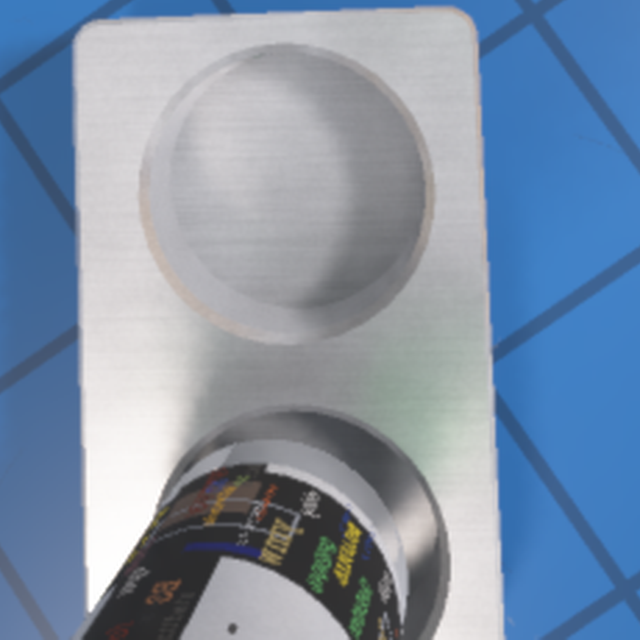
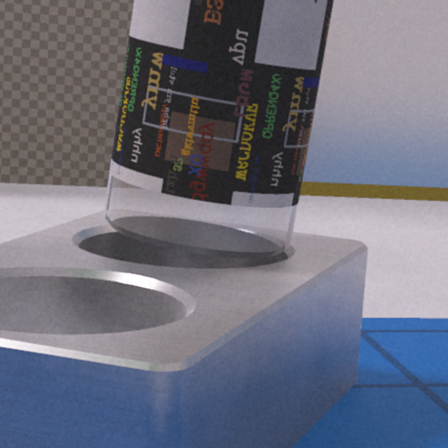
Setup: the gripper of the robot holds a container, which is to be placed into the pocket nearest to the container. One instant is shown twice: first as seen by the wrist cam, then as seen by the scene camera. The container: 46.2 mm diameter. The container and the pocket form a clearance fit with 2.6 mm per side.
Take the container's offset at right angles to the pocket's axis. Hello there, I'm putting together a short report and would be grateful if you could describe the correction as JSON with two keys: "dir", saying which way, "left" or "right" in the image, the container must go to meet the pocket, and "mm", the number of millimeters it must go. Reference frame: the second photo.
{"dir": "left", "mm": 2.9}
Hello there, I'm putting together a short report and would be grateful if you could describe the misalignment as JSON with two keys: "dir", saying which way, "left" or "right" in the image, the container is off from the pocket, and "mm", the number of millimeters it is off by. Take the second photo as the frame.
{"dir": "right", "mm": 2.9}
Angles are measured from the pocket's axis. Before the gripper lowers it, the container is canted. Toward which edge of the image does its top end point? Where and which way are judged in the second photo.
Right
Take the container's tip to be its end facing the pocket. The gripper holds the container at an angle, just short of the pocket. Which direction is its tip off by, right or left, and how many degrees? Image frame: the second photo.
Left, 6 degrees
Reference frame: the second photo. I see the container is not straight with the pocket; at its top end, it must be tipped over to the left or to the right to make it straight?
It must be tipped to the left.
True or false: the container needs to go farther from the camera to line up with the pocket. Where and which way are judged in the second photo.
True
